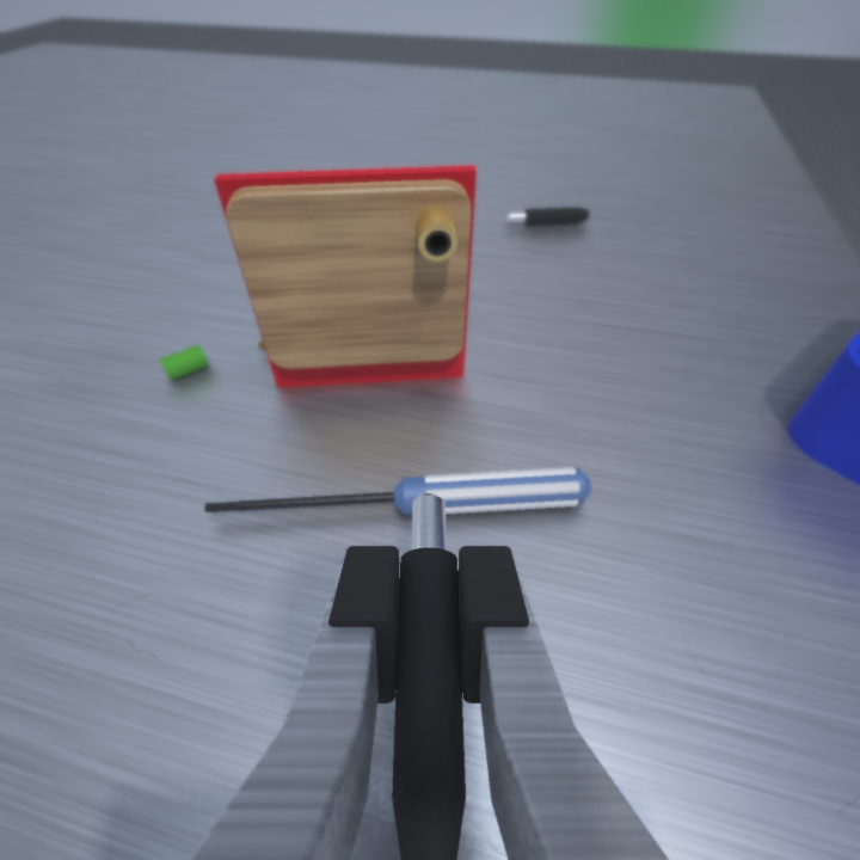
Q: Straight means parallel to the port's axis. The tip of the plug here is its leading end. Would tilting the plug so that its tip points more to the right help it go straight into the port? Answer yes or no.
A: no
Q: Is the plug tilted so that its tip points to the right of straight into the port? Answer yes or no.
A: yes
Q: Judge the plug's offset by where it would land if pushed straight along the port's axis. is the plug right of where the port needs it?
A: no
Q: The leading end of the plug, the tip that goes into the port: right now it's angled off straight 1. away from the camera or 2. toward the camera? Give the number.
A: 2
